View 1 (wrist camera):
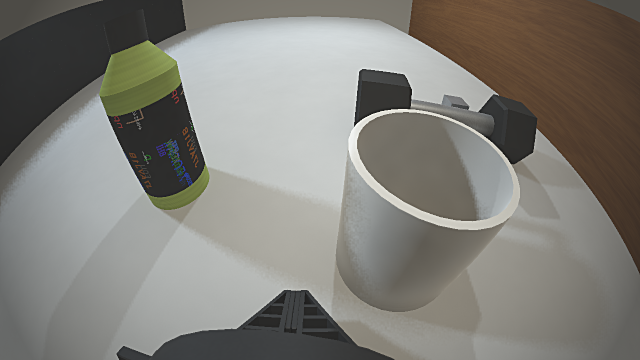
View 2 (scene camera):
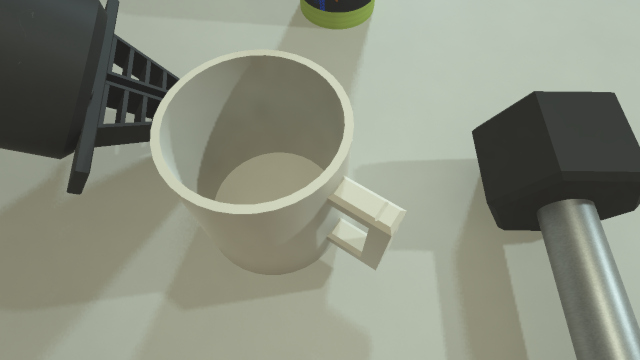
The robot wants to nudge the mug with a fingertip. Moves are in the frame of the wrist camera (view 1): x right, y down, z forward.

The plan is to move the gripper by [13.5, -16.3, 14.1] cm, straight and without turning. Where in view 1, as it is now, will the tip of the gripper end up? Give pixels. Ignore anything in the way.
[425, 95]

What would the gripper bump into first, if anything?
The mug

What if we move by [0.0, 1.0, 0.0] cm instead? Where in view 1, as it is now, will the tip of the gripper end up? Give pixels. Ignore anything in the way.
[297, 317]
